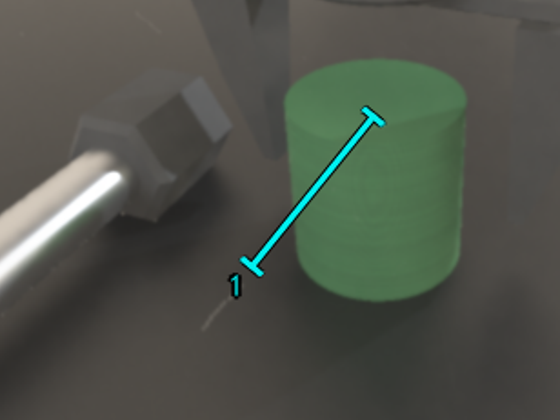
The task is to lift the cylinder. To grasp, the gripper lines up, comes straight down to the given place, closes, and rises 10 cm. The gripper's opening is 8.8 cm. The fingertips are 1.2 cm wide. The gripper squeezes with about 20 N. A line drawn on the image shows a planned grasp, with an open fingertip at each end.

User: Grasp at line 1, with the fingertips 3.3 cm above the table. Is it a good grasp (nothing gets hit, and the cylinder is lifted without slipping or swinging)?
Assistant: Yes.
